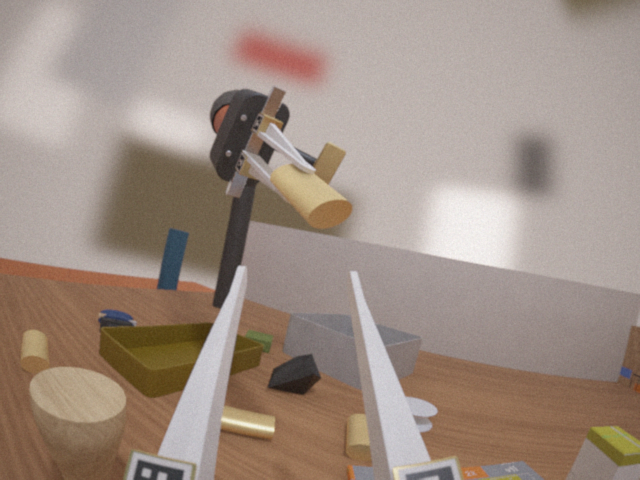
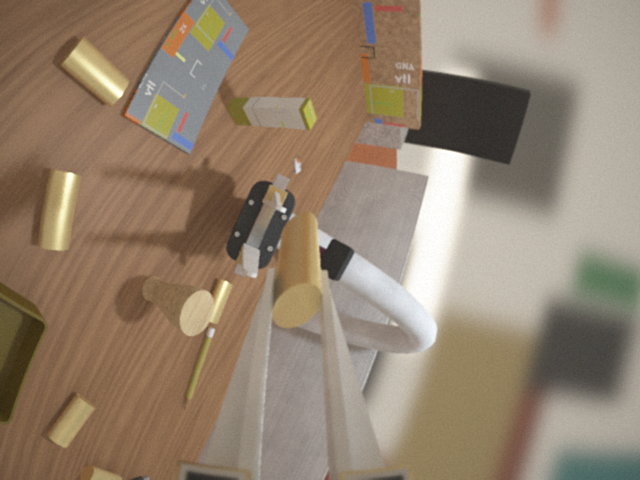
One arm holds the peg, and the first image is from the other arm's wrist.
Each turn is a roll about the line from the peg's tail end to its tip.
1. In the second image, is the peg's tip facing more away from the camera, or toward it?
away

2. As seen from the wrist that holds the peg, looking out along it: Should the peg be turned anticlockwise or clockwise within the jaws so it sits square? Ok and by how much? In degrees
anticlockwise, 26.3°
